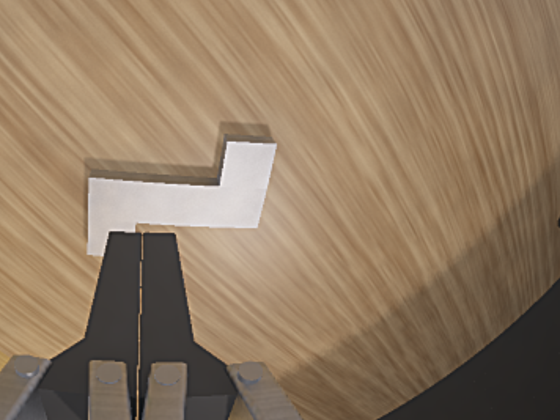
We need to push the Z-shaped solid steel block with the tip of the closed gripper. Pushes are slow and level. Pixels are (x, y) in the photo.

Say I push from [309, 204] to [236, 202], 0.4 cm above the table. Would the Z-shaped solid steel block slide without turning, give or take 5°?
Yes.
